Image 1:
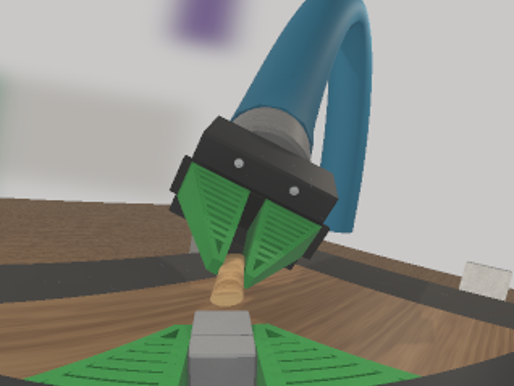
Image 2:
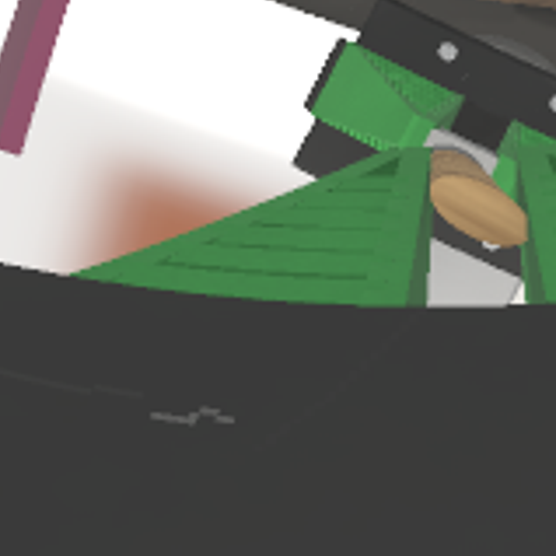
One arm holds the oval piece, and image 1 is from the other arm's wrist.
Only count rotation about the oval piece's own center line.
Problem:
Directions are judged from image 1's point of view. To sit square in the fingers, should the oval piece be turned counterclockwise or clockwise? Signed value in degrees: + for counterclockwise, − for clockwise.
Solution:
-32
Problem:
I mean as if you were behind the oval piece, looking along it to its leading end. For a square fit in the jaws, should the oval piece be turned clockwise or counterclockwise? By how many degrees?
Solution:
32° counterclockwise
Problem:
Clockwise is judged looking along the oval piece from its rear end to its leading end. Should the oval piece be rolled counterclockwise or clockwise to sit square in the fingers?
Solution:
Counterclockwise
